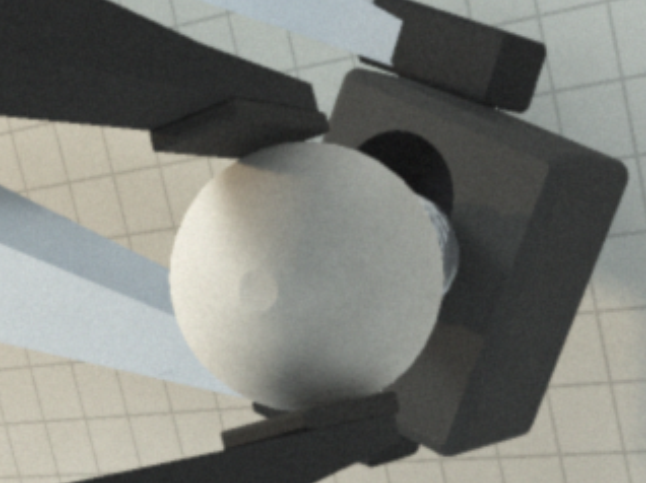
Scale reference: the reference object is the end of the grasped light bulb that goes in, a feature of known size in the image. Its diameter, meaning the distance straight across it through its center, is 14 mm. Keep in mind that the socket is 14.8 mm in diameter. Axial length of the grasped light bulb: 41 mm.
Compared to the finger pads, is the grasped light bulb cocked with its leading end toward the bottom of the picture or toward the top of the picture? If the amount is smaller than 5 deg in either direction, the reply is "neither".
Up

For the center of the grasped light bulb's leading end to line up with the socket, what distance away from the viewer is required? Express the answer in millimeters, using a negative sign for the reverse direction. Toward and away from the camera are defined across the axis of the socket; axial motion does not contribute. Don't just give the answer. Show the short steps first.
Leading end at (400, 252), socket at (394, 196)
Gap along the axis ≈ 2.9 mm
Pushed straight in, it lands at (412, 252)
Its miss has a component of 19.5 px toward the viewer
Scale that way ≈ 7.85 px/mm
Offset = 19.5 / 7.85 = 2.5 mm
Answer: 2.5

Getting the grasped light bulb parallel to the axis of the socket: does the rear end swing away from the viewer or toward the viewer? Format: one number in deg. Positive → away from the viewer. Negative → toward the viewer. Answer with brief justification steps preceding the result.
Leading end at (400, 252)
30 mm back along its center line: (305, 277)
If it were straight, that would be at (236, 254)
The difference has a component of 64.6 px toward the viewer
At about 9.37 px/mm, that's 64.6 / 9.37 = 6.9 mm
Its rear end leans asin(6.9 / 30) = 13° that way, so its leading end points away from the viewer
Answer: 13

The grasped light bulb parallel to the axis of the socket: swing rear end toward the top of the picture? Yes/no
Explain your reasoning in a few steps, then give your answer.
Leading end at (400, 252)
30 mm back along its center line: (305, 277)
If it were straight, that would be at (236, 254)
The difference has a component of 20.6 px toward the bottom of the picture
At about 11.2 px/mm, that's 20.6 / 11.2 = 1.8 mm
Its rear end leans asin(1.8 / 30) = 3° that way, so its leading end points toward the top of the picture
Answer: Yes
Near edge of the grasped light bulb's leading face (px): (459, 254)
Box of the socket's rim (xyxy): [338, 130, 453, 262]
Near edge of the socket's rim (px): (453, 197)
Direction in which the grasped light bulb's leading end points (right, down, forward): [0.20, -0.09, 0.97]
